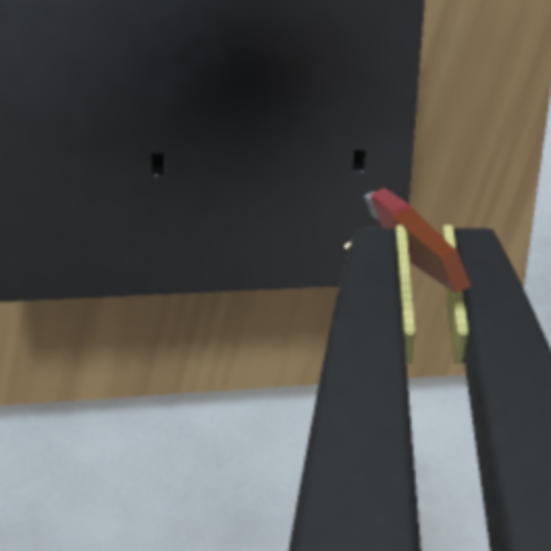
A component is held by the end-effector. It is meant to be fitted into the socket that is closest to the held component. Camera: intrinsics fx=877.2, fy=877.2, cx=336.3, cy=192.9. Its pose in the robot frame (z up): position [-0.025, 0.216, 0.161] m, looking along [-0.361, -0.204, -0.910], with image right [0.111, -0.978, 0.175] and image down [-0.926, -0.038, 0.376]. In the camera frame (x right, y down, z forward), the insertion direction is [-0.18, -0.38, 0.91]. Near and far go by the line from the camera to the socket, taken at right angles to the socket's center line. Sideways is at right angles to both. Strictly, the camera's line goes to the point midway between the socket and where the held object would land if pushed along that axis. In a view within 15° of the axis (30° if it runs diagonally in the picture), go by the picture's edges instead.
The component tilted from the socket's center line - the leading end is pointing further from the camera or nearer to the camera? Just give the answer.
further
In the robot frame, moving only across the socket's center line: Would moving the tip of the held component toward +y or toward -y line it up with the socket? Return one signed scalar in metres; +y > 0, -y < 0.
-0.0028
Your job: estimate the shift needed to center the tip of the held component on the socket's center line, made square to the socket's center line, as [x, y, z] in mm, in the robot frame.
[-0.6, -2.8, 0.0]
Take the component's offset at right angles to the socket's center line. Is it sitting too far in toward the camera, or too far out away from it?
Too far in toward the camera
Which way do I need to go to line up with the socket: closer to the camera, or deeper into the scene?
Deeper into the scene.
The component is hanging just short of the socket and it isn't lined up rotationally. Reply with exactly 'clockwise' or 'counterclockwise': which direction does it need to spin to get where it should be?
clockwise
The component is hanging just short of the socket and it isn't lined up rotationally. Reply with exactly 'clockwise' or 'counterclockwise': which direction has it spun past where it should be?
counterclockwise
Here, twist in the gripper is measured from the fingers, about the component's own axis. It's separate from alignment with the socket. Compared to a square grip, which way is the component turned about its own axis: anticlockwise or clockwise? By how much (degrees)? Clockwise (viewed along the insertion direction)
22.0° anticlockwise
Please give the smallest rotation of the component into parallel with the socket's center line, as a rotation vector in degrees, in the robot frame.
[2, -13, 0]
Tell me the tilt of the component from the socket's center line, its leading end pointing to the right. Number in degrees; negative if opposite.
-5.9
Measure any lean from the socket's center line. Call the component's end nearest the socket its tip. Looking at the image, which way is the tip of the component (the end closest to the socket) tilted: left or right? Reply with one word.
left
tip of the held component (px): (372, 203)
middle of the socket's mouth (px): (359, 160)
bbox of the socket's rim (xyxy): [352, 149, 366, 171]
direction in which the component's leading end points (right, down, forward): [-0.17, -0.16, 0.97]
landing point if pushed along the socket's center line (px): (347, 157)
